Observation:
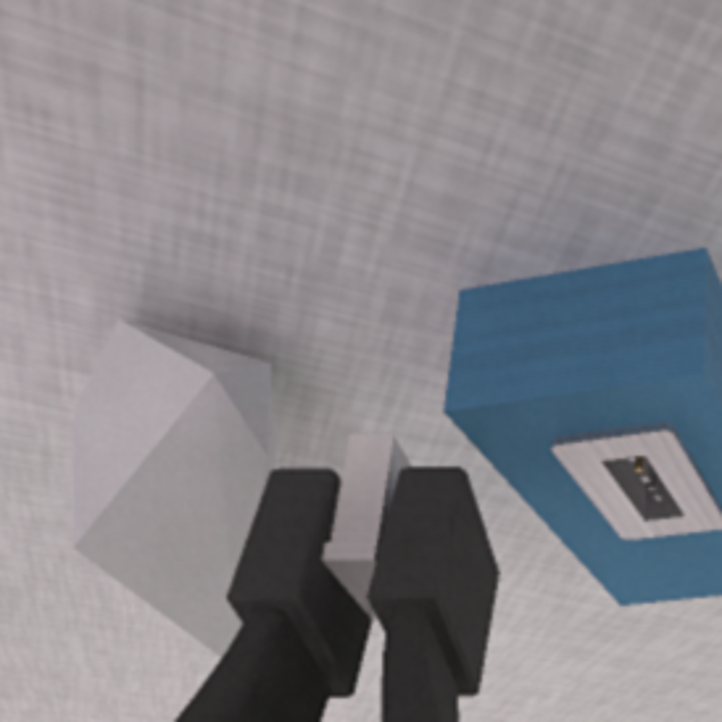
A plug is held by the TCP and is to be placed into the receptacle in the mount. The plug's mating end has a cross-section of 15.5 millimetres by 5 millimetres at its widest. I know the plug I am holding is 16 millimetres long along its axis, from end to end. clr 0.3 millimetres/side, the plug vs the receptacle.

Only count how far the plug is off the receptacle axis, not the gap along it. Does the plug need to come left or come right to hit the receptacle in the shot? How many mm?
Right, 30.1 mm
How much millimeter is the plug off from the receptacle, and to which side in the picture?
30.1 mm to the left
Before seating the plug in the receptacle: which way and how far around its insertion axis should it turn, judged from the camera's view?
counterclockwise 13°
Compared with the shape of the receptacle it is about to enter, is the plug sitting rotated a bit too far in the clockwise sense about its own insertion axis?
Yes
